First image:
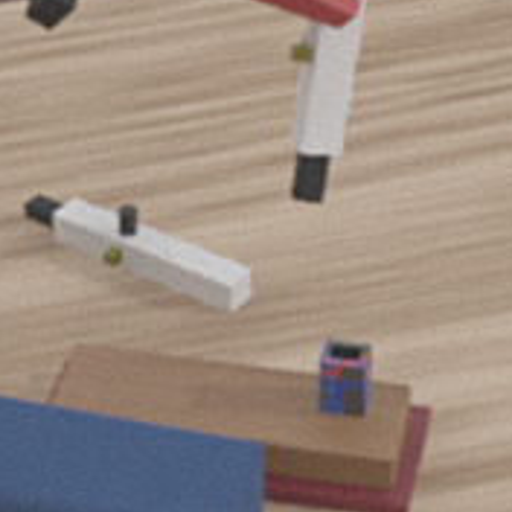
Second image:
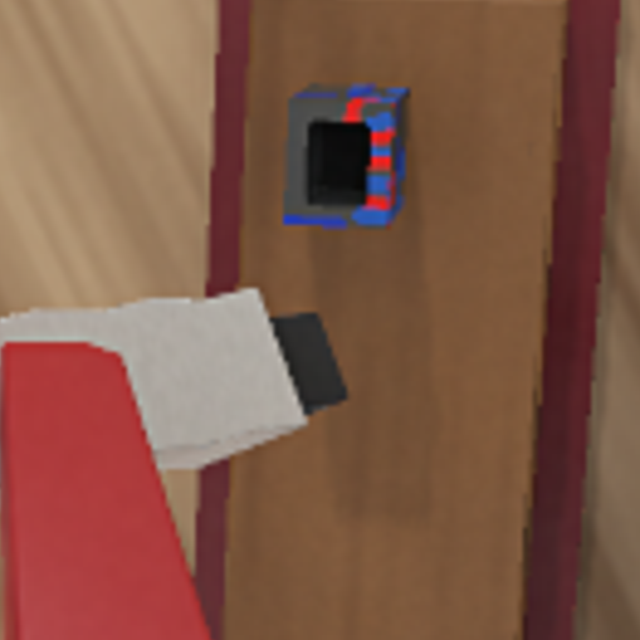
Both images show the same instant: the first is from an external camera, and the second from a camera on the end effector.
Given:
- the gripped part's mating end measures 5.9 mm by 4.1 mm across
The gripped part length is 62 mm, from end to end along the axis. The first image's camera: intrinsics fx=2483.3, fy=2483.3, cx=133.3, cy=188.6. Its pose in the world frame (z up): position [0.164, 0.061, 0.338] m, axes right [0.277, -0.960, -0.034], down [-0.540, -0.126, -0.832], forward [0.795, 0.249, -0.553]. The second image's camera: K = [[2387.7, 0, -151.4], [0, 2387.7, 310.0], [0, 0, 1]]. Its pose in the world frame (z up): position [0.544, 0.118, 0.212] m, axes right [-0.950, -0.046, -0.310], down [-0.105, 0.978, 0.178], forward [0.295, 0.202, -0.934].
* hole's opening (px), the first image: [345, 353]
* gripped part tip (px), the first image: [306, 200]
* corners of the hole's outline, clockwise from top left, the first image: [331, 343], [363, 347], [359, 362], [327, 358]
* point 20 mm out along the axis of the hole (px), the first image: [346, 273]
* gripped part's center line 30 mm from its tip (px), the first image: [330, 52]
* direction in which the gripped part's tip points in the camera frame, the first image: [-0.14, 0.95, 0.27]
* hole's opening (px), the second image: [337, 164]
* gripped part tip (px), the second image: [307, 365]
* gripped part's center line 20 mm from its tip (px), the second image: [144, 391]
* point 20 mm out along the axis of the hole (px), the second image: [303, 199]
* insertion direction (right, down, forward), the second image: [0.31, -0.18, 0.93]
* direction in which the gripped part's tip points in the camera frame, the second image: [0.61, -0.06, 0.79]
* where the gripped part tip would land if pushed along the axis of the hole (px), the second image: [373, 265]
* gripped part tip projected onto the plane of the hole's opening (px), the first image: [305, 357]

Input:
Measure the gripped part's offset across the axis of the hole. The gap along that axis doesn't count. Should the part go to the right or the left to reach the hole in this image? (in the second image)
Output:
The left

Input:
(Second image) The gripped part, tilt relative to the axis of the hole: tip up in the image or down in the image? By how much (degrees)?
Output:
down, 5.4°

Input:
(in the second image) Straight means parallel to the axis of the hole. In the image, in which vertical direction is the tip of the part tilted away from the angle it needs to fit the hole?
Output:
Down

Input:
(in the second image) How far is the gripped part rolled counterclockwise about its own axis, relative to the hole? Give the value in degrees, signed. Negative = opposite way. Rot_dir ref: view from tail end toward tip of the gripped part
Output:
27.3

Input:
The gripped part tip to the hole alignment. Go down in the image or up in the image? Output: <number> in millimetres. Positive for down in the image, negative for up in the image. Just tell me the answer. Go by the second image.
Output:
-7.7

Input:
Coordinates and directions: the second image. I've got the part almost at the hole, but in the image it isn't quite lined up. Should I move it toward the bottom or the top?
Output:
top
